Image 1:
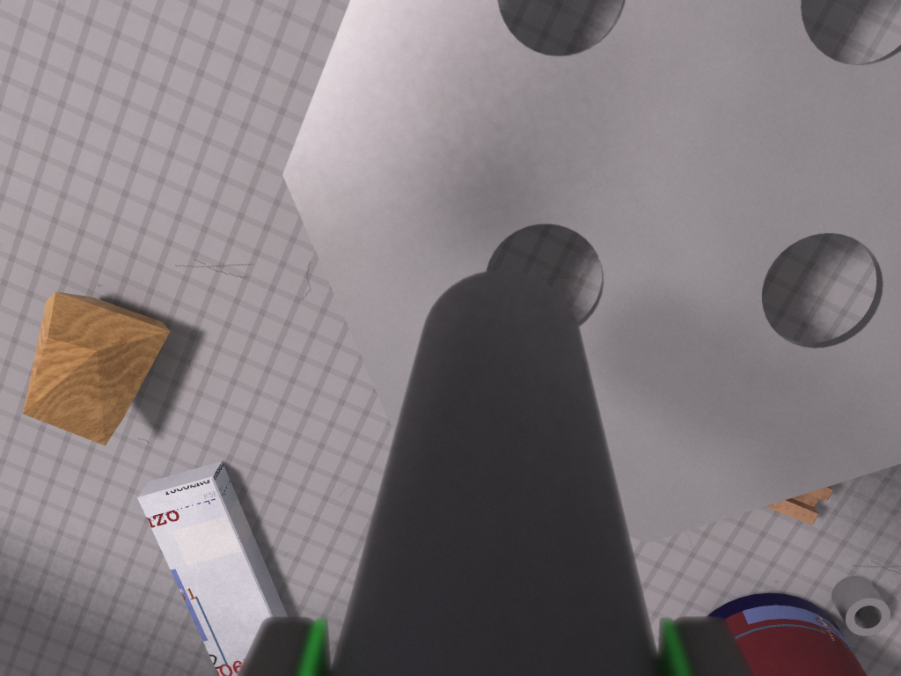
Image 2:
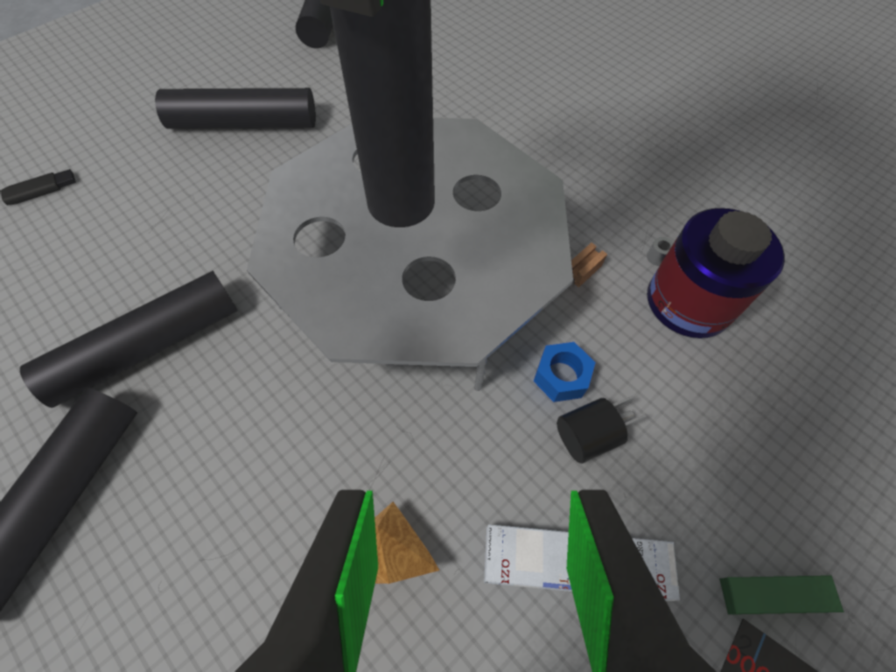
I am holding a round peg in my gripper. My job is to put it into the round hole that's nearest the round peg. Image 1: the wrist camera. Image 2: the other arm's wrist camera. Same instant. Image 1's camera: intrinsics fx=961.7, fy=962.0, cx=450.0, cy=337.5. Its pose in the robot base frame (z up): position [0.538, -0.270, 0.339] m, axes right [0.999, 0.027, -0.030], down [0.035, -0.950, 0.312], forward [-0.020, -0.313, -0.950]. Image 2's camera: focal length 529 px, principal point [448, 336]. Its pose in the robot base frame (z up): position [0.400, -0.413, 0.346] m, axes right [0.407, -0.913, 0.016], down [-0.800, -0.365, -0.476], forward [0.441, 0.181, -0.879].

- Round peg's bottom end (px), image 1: [500, 348]
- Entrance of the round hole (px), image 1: [544, 282]
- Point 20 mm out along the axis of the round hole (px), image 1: [549, 303]
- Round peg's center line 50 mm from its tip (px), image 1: [499, 462]
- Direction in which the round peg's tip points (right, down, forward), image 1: [0.05, -0.31, 0.95]
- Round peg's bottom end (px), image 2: [401, 200]
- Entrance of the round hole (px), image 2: [428, 278]
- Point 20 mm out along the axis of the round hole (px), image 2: [428, 257]
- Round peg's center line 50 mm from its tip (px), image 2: [391, 106]
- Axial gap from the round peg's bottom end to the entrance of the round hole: 74.5 mm
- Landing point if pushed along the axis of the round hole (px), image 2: [409, 291]
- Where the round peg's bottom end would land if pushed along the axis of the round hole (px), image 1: [495, 257]

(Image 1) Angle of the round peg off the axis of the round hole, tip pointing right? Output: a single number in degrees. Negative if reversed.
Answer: 1

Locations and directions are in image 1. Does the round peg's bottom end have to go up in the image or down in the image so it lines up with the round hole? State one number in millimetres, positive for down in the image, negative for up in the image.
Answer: 6.7

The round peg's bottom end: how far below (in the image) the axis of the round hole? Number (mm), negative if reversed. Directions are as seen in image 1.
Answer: -6.7

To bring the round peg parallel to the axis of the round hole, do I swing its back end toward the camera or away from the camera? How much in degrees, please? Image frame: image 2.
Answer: Away, 1 degree
